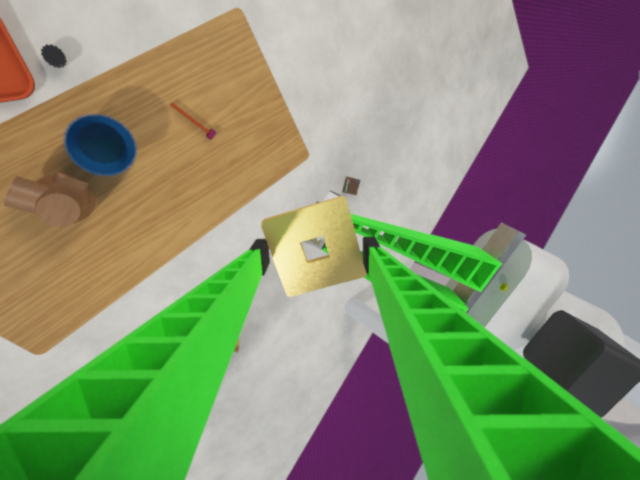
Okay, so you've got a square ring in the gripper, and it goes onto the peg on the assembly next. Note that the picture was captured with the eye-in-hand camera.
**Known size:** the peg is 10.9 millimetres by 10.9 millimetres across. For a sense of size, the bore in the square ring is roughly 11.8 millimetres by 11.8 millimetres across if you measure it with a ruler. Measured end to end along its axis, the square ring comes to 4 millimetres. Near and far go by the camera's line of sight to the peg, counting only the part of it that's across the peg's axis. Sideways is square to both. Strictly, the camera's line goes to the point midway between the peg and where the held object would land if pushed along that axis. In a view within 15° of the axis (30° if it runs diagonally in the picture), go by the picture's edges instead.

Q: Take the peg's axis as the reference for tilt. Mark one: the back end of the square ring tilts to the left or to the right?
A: right

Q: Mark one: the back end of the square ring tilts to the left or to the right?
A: right

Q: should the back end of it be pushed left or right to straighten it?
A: left

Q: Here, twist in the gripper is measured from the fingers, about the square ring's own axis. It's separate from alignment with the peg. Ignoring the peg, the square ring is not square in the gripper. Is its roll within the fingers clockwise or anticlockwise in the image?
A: Anticlockwise

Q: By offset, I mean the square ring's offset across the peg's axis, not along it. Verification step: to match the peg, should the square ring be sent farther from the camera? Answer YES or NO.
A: NO

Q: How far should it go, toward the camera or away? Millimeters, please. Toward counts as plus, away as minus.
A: +1.5 mm

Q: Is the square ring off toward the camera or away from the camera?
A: away from the camera

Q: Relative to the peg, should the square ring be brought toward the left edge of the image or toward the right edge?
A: It should be brought toward the left edge.

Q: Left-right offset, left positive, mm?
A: -1.6 mm

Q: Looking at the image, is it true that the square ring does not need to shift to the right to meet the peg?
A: Yes
